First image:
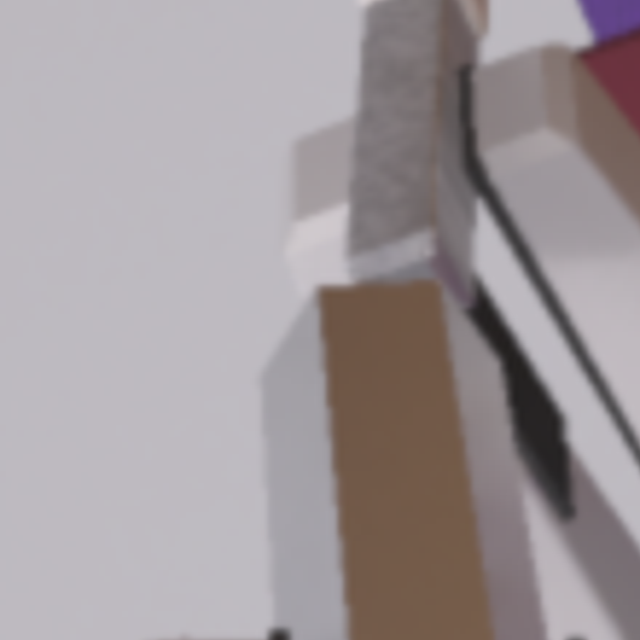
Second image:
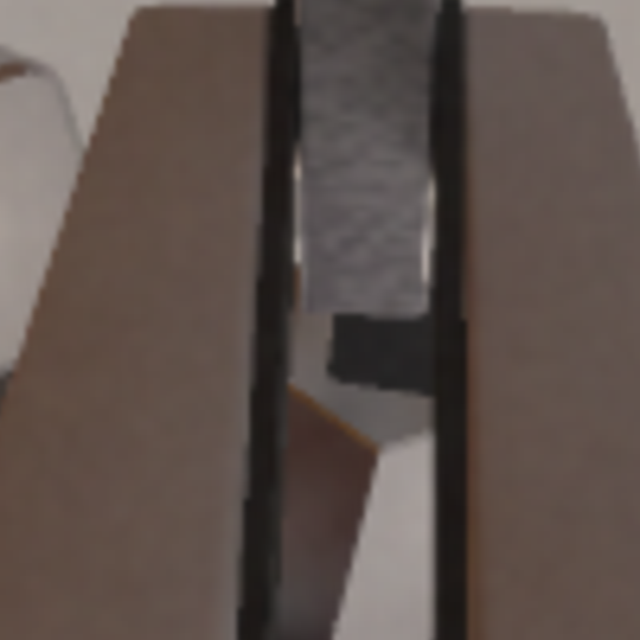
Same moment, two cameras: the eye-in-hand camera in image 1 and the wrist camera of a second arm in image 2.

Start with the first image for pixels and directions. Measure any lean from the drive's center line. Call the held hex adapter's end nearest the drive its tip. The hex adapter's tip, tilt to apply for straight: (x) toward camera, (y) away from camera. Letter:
x
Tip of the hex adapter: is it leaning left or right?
Left.
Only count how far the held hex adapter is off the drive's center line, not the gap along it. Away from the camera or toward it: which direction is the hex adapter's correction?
Toward the camera.
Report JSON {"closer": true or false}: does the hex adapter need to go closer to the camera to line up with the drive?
{"closer": true}
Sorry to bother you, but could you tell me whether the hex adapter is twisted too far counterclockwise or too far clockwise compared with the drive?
Counterclockwise
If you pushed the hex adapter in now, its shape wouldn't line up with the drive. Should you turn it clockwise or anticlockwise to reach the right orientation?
Turn it clockwise.
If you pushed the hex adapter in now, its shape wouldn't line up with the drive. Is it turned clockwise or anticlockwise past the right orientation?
It's turned anticlockwise past it.
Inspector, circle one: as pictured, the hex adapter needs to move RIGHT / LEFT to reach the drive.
Right
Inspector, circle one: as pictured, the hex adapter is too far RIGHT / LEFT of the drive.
Left
